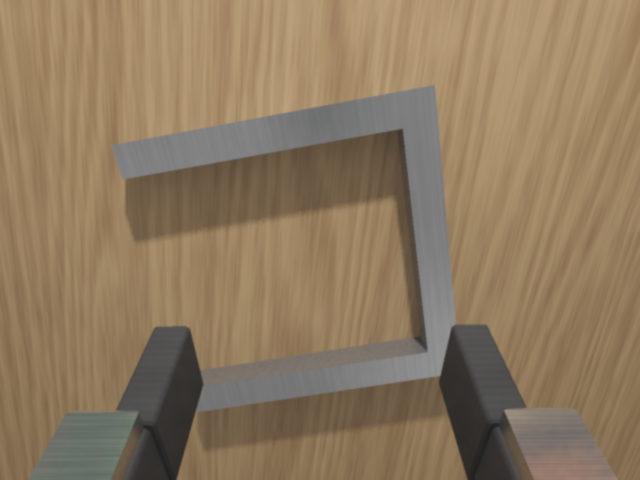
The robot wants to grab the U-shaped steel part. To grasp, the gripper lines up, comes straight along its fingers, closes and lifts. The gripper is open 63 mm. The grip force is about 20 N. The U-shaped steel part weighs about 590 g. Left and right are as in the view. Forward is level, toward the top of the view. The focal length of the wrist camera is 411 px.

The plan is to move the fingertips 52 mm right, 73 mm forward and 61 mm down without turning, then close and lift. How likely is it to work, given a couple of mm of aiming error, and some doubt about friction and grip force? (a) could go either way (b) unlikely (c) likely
b

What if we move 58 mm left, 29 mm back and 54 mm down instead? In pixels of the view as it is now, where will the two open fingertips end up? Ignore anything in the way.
(97, 342) and (254, 341)

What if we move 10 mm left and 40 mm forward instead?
(136, 204) and (415, 203)

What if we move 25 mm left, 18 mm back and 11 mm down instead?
(129, 387) and (342, 386)

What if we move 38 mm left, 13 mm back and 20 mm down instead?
(96, 355) and (298, 354)
